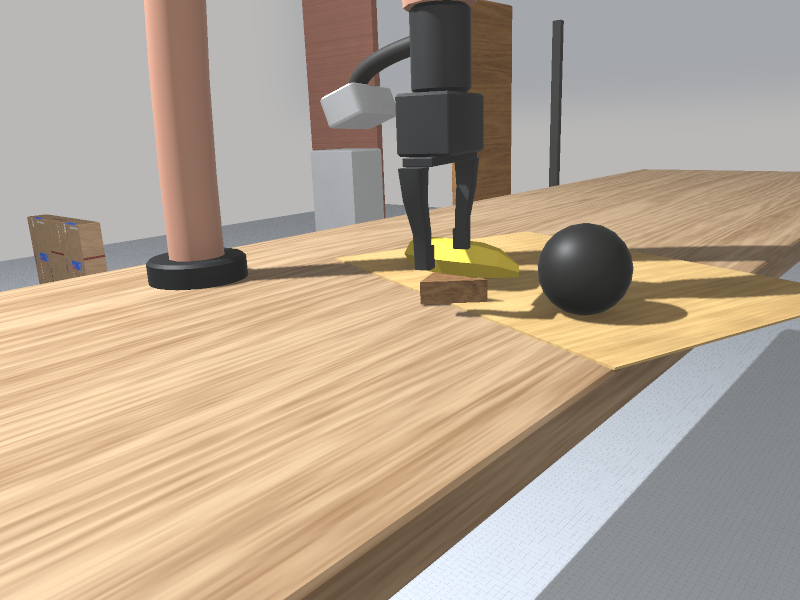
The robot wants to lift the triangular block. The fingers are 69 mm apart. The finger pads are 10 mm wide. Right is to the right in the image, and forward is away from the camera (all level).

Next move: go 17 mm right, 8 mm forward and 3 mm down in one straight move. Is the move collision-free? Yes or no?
Yes
